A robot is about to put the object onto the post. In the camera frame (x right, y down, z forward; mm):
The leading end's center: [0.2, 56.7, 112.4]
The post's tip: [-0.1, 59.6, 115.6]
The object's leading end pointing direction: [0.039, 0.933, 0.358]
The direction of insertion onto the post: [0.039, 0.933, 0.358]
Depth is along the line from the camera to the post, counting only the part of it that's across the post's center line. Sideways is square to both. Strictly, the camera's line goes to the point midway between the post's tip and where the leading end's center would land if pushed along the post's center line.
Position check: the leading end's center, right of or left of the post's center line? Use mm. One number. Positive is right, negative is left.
0.4
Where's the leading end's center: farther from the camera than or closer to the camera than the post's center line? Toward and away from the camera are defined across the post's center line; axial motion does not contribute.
closer
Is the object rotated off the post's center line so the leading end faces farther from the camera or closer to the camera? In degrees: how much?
0°
